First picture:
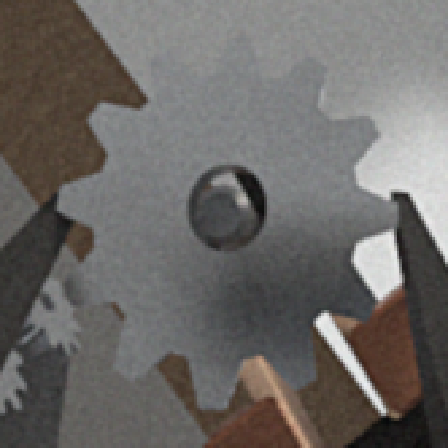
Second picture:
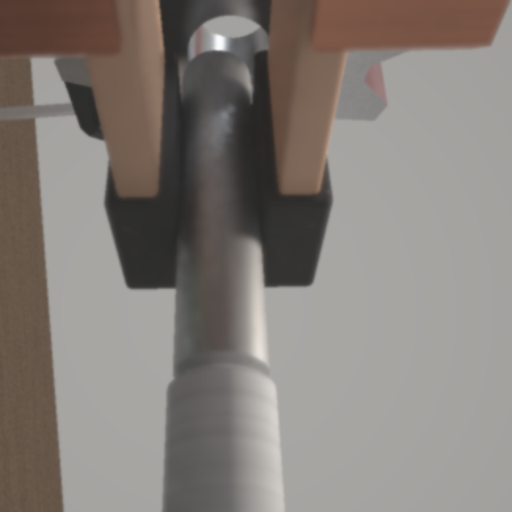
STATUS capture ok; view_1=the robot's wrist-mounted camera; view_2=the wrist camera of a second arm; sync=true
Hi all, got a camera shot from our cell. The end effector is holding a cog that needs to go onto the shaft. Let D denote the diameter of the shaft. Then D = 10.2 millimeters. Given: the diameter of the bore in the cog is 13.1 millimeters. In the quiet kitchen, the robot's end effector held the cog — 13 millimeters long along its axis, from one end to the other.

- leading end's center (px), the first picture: (232, 213)
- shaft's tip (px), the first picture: (220, 214)
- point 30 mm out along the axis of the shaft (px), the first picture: (190, 194)
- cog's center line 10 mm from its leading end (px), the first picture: (228, 208)
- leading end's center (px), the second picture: (230, 55)
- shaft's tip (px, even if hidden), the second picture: (216, 74)
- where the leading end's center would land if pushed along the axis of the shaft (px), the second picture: (230, 65)
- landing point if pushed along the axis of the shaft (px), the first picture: (234, 214)
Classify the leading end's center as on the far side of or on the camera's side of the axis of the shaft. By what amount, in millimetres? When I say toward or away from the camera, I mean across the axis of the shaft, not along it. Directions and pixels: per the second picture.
1 mm to the camera's side
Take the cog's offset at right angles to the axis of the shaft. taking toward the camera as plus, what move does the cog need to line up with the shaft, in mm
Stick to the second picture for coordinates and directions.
-1 mm
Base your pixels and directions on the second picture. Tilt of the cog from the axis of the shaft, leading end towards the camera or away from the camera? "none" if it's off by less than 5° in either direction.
none
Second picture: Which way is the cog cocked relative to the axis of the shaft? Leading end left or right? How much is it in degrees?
3° left
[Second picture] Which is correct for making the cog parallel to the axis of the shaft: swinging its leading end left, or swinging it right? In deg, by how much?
3° right
